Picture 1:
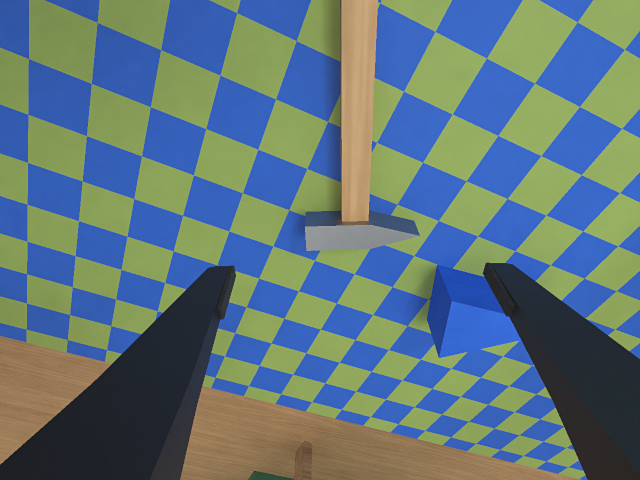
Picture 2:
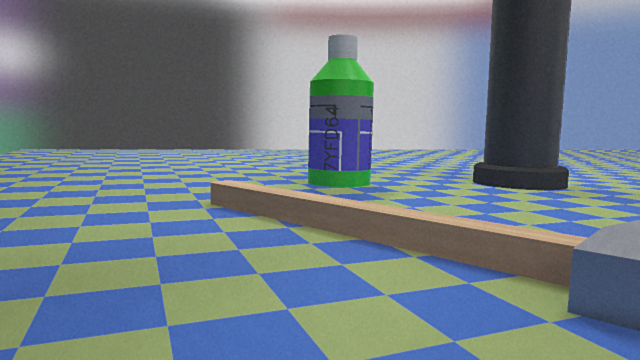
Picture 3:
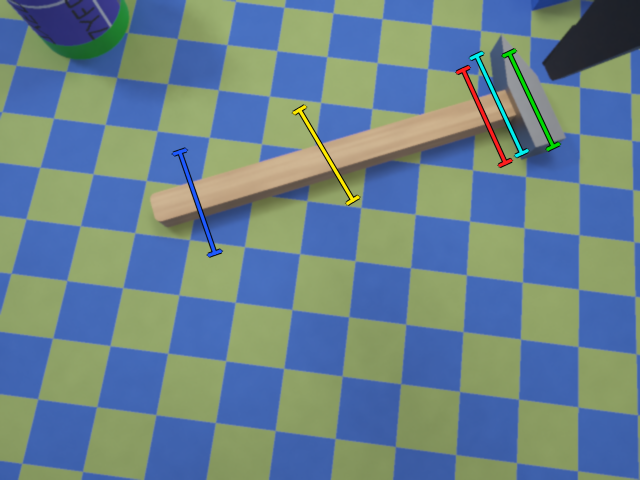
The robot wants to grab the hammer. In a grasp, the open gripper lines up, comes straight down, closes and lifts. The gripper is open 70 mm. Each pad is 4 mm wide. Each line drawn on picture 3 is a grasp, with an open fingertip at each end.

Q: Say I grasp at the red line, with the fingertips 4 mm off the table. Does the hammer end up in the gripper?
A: Yes
